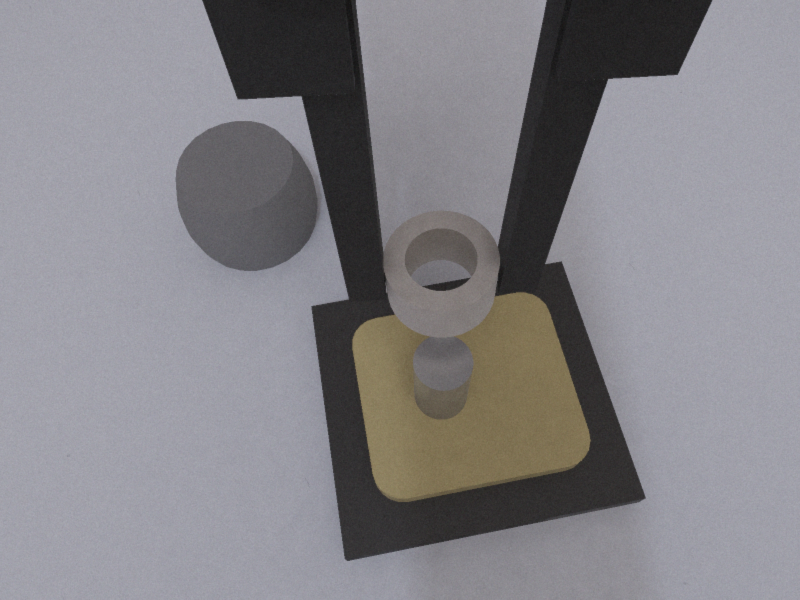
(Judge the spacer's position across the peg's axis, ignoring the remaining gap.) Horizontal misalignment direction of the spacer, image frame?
left
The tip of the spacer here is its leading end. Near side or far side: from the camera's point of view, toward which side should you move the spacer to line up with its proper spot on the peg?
Near side
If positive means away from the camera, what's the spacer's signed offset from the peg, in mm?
+21.8 mm
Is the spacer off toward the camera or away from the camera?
away from the camera
